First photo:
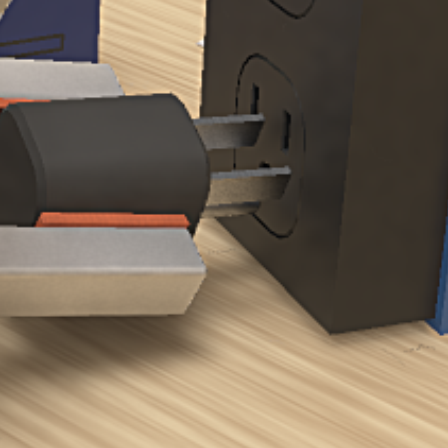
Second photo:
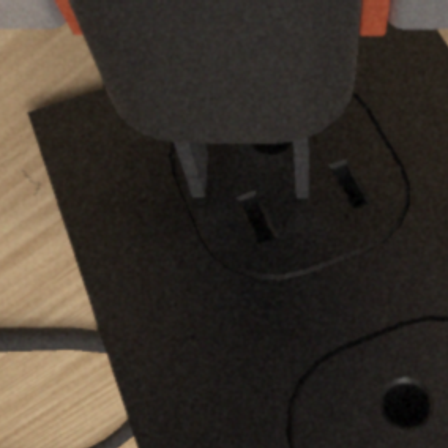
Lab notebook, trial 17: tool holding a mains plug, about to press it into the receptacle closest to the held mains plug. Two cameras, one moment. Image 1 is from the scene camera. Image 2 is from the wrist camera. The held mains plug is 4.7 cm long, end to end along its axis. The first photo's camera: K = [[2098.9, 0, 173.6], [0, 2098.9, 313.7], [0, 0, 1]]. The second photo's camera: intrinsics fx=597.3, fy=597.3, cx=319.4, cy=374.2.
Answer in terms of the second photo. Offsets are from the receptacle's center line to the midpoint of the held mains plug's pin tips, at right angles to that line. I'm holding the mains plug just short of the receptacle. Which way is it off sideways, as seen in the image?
Left.
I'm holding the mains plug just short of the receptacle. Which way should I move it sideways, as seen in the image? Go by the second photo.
Right.
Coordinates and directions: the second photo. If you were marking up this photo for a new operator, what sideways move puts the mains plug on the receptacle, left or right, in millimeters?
Right, 4.1 mm
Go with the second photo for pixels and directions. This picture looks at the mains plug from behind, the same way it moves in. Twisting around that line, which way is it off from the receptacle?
Clockwise.
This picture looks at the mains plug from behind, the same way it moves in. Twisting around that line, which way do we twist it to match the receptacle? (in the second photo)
Counterclockwise.
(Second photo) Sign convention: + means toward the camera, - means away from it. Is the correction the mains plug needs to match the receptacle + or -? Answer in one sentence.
The correction is +.
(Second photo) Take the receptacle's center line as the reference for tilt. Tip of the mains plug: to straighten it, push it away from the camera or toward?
Toward
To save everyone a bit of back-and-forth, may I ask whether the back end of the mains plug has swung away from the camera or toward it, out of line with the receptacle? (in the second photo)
Toward
